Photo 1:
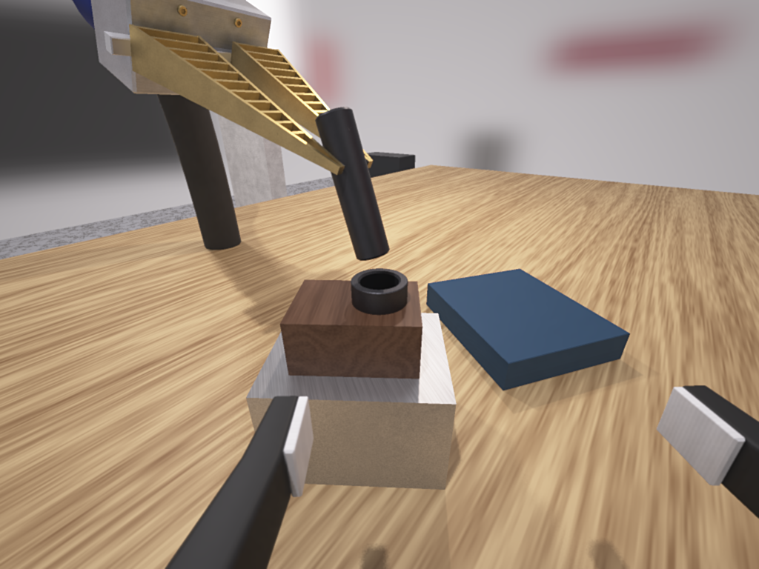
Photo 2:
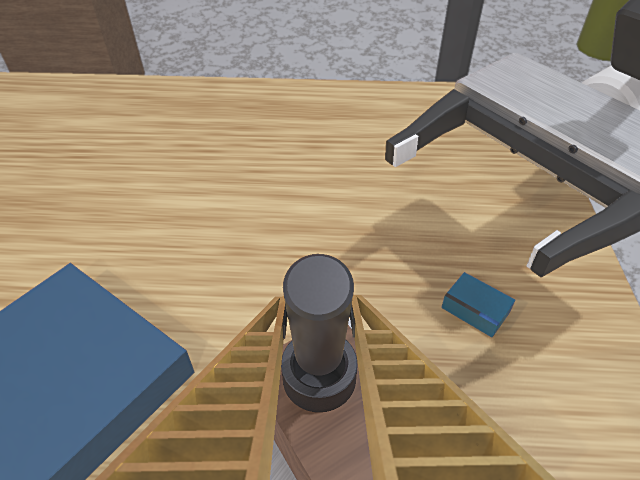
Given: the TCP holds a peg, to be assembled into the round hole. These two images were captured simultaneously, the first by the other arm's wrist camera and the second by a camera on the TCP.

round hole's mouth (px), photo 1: (379, 279)
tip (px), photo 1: (373, 255)
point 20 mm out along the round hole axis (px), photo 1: (379, 247)
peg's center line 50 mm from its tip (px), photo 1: (348, 165)
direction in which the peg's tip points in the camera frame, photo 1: [0.26, 0.92, 0.28]
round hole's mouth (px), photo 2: (319, 361)
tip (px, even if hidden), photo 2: (318, 351)
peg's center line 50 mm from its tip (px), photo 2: (318, 313)
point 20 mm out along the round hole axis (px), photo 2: (318, 335)
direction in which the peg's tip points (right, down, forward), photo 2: [0.00, 0.44, 0.90]
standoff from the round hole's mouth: 14.0 mm
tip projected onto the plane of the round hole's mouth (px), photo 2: (319, 369)
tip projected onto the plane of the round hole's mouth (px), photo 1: (374, 278)
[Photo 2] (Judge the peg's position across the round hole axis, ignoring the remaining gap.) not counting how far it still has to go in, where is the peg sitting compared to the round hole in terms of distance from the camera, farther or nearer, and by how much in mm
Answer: nearer, 3.7 mm
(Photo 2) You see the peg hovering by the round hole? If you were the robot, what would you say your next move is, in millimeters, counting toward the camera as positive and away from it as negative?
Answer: -3.7 mm
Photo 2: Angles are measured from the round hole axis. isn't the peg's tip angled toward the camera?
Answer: no
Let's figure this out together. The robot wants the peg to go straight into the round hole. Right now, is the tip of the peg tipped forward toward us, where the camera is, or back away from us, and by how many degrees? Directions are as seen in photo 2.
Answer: Back away from us, 17.9 degrees.
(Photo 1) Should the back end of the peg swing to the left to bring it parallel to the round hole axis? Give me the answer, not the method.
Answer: no
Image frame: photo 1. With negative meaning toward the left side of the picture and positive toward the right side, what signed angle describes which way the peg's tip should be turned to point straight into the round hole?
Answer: -14.7°
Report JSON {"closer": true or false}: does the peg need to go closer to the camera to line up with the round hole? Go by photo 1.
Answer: {"closer": true}
